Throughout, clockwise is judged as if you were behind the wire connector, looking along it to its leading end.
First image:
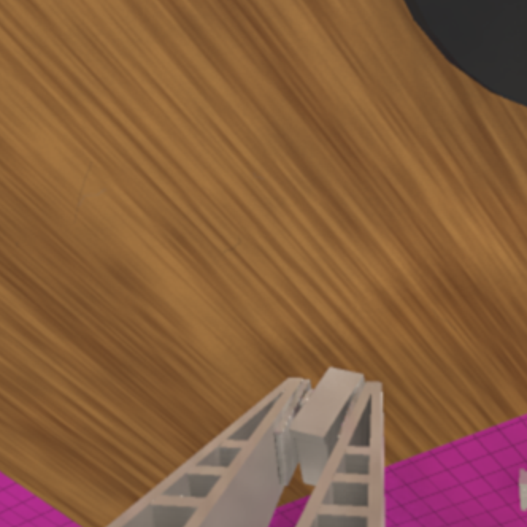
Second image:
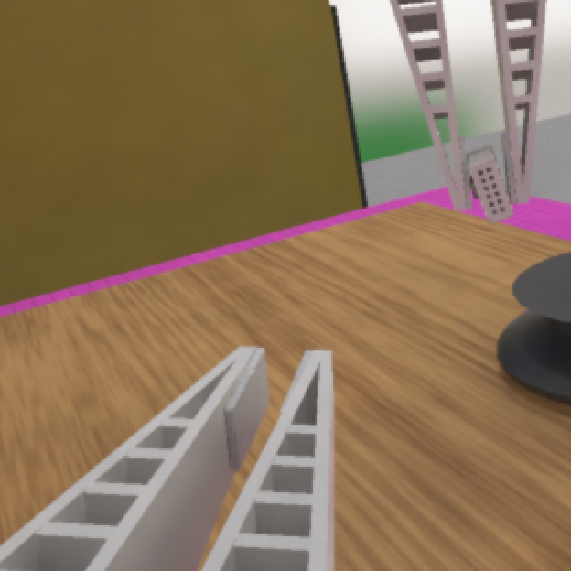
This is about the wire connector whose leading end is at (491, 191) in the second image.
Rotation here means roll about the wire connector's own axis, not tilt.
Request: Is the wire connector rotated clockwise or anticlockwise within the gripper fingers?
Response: clockwise

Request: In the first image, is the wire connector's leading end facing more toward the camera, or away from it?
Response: away
